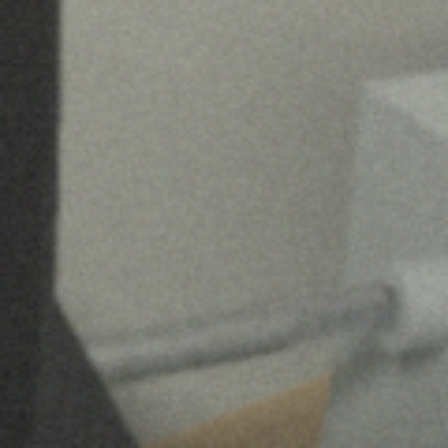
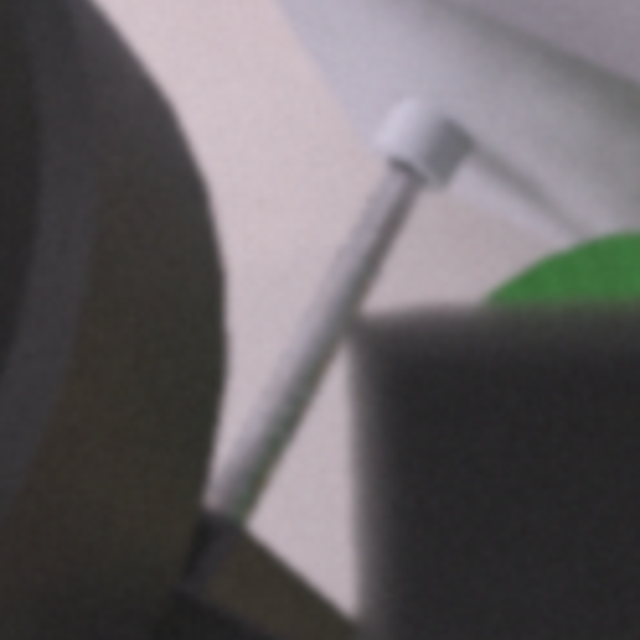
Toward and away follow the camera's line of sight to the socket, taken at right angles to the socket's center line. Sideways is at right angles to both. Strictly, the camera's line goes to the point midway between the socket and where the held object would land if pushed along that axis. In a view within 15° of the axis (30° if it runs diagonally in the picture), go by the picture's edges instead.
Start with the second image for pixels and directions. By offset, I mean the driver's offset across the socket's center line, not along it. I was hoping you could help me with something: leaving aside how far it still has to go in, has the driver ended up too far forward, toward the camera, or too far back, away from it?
back
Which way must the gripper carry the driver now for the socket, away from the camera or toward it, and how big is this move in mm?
Toward the camera, 1 mm.
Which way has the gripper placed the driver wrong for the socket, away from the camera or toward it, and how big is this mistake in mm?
Away from the camera, 1 mm.
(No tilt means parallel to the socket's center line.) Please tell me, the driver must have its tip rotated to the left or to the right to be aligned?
To the right.
